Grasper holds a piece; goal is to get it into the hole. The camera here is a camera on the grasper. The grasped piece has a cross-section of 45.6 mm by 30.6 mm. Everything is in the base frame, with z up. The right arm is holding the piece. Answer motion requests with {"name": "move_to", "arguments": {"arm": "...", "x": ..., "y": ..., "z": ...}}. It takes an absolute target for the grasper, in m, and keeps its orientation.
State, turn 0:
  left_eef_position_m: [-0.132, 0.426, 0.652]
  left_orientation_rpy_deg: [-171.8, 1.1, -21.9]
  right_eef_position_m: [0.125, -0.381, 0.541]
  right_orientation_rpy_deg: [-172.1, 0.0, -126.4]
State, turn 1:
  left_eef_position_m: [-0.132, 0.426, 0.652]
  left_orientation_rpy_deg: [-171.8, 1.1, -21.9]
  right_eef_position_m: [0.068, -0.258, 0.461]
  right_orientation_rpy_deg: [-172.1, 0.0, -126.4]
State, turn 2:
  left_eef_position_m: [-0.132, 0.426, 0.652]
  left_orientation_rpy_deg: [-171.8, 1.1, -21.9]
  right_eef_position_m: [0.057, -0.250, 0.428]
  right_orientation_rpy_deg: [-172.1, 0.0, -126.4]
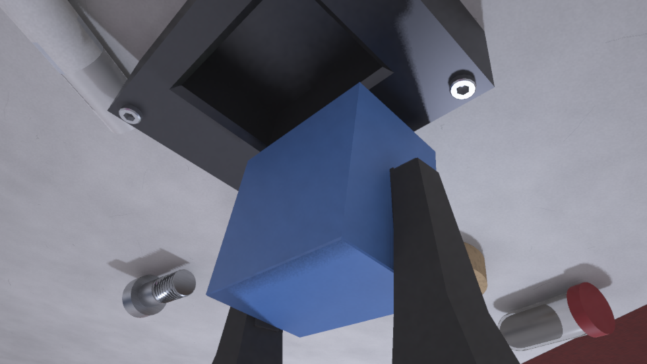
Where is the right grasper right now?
[0.057, -0.250, 0.428]
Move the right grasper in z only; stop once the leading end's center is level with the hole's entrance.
{"name": "move_to", "arguments": {"arm": "right", "x": 0.057, "y": -0.250, "z": 0.423}}
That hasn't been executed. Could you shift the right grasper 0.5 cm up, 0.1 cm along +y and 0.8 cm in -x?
{"name": "move_to", "arguments": {"arm": "right", "x": 0.049, "y": -0.249, "z": 0.433}}
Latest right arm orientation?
[-172.1, 0.0, -126.4]
